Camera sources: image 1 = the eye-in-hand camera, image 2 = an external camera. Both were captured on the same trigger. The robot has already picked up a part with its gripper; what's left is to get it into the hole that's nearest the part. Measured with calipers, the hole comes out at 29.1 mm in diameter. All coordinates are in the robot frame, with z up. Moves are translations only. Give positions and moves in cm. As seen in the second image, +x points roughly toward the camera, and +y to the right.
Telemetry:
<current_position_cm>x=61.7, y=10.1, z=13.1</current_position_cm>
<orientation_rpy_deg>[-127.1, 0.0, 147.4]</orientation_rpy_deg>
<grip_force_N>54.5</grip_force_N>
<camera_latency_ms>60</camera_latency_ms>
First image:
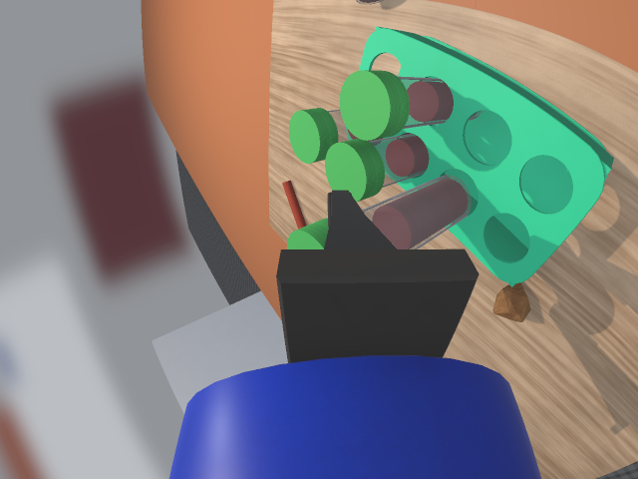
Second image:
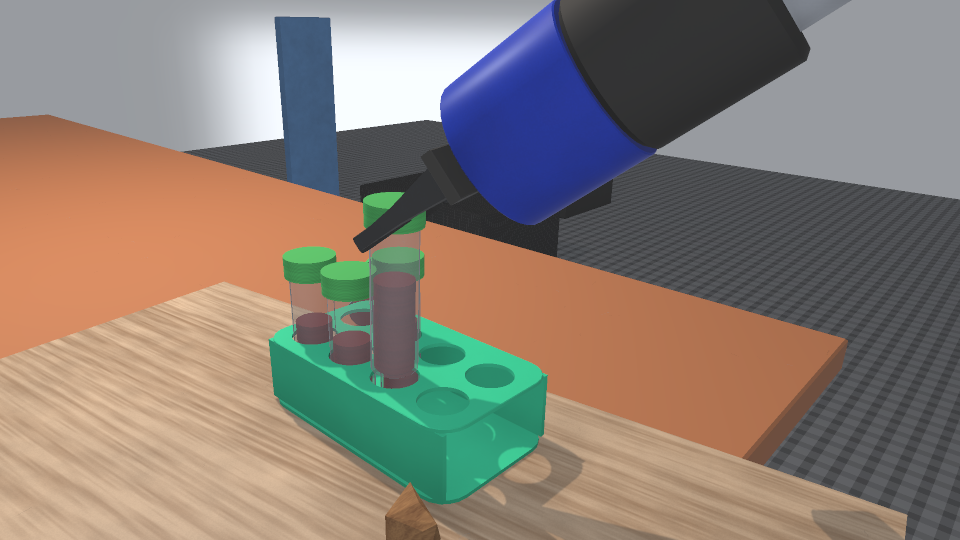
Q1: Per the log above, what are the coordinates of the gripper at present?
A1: x=61.7, y=10.1, z=13.1

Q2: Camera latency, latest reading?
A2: 60 ms
